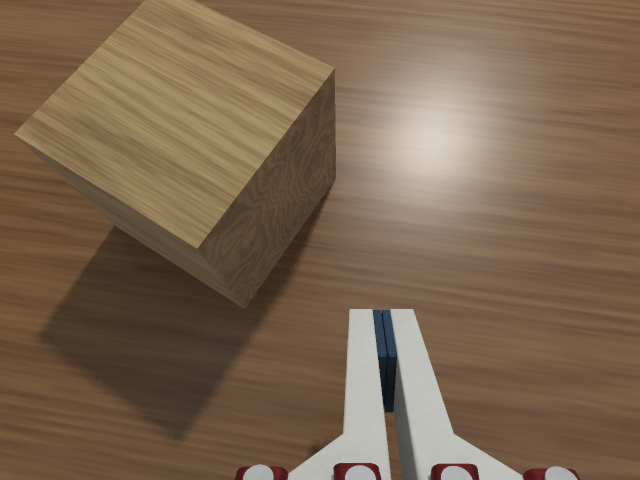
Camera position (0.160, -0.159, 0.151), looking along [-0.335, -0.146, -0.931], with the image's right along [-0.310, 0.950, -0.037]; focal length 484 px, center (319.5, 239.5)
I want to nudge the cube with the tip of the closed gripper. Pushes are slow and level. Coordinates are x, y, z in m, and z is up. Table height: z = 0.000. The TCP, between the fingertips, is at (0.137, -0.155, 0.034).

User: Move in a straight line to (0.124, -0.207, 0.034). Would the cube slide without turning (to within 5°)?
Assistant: No.

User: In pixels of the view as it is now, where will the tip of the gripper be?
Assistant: (205, 228)

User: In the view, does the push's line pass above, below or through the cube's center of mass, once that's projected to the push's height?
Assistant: Below it
